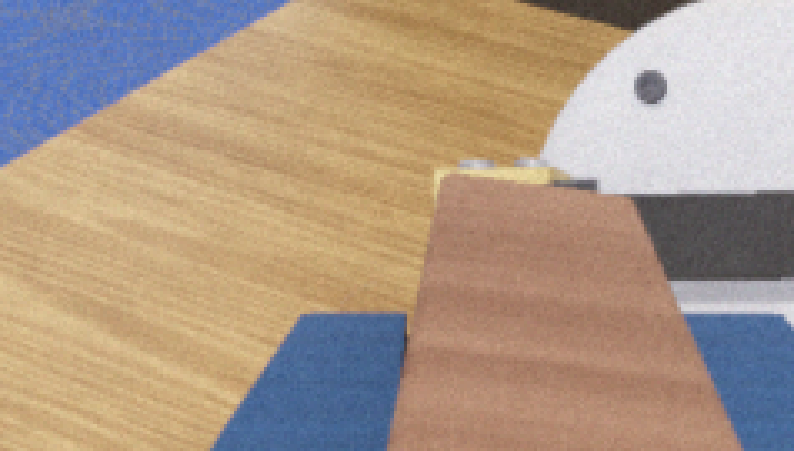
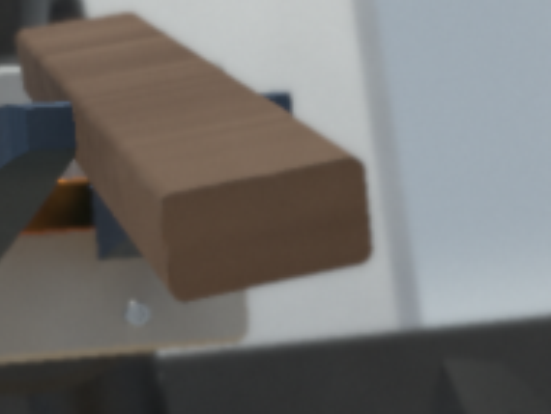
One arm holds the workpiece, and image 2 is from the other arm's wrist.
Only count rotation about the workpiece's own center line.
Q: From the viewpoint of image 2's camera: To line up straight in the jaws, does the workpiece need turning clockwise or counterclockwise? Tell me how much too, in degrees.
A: 8.0° clockwise

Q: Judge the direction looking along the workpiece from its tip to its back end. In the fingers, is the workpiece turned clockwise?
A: No

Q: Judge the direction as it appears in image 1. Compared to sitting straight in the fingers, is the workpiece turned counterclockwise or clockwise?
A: Clockwise
